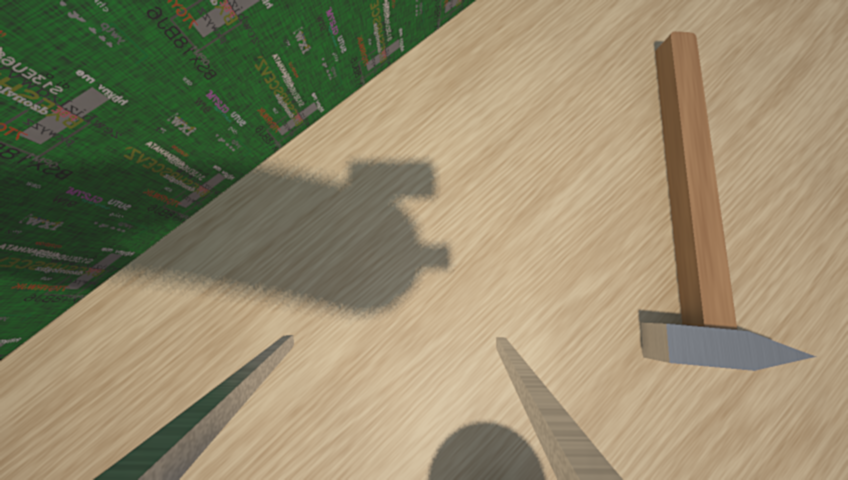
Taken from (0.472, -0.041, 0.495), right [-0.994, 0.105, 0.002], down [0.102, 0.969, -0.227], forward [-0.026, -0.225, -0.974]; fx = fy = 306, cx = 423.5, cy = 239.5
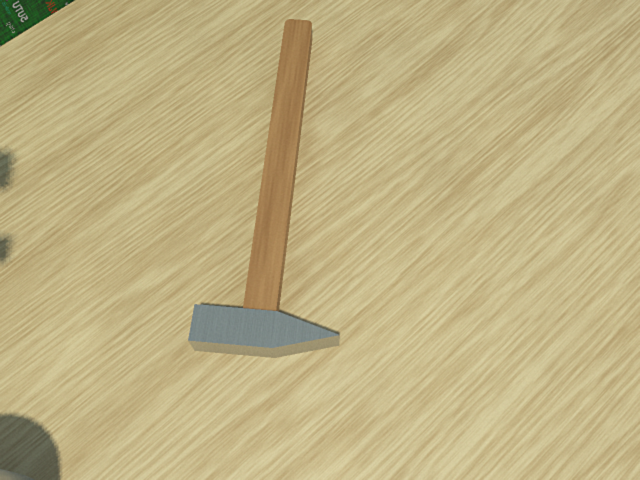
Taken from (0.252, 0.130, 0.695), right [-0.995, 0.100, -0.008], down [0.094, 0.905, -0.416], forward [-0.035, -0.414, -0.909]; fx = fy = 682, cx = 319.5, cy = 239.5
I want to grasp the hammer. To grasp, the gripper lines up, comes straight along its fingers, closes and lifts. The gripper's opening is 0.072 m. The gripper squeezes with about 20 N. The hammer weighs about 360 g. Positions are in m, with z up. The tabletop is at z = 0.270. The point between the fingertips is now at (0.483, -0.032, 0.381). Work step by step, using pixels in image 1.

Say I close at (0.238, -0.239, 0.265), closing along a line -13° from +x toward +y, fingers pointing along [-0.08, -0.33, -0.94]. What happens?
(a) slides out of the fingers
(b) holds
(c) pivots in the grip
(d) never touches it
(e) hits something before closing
Open fingertips: (619, 53) and (700, 62)
Their height above the table: -0.005 m
Way in: a finger hits the table at (622, 52).
Answer: e
